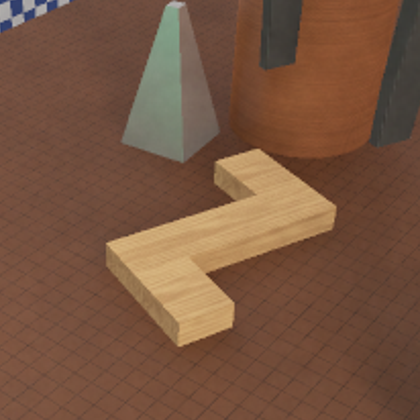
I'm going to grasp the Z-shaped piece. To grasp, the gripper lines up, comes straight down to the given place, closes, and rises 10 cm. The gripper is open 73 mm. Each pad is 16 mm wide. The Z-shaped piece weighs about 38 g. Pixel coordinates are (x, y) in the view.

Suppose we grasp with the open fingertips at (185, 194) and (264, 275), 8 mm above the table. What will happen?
It's held firmly, and lifts cleanly.
